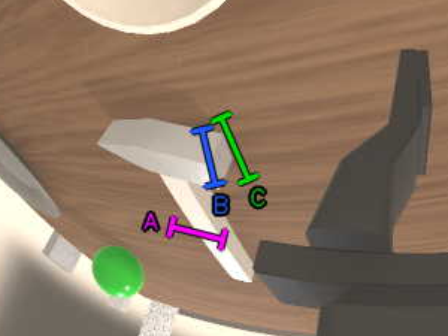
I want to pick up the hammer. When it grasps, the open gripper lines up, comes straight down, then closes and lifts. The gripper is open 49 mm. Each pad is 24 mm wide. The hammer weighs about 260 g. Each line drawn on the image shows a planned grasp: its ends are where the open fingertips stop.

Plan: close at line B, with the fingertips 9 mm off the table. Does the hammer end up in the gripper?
Yes
